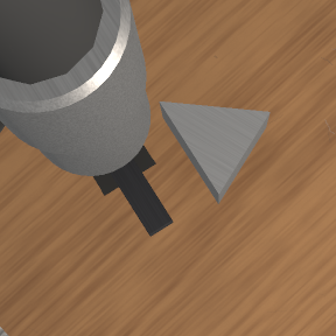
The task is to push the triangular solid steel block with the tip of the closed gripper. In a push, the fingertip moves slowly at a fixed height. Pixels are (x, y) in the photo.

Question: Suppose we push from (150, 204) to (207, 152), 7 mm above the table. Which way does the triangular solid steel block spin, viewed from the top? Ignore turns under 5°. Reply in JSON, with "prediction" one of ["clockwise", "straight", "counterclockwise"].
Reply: {"prediction": "straight"}
